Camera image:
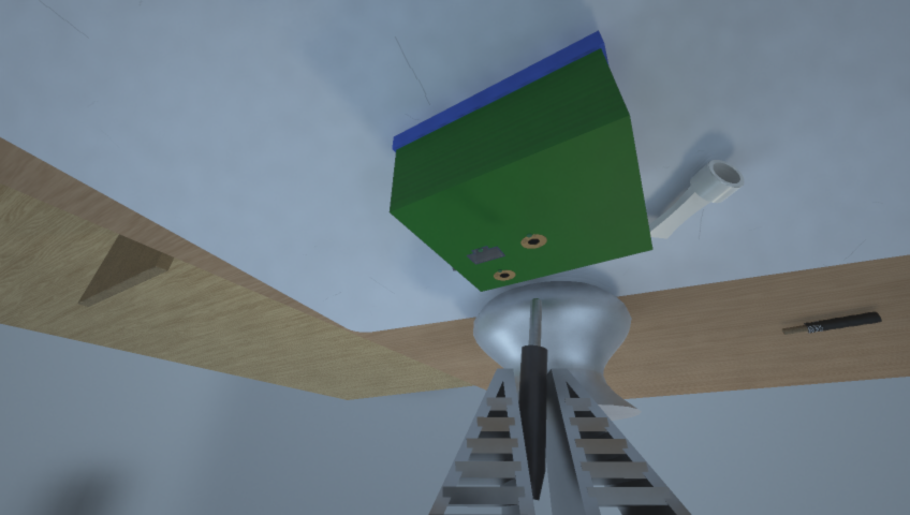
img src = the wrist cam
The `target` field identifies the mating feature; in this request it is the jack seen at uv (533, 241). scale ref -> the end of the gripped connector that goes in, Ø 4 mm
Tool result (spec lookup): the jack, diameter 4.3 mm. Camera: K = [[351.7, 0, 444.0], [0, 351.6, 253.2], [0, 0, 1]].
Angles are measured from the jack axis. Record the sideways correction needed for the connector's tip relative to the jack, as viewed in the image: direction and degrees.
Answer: Left, 9°
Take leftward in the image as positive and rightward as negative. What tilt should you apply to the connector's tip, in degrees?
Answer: 9°
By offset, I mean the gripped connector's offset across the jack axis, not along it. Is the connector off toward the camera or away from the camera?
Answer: away from the camera
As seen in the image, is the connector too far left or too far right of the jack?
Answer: Too far left
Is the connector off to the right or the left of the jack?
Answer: It's off to the left.
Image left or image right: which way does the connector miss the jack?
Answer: Image left
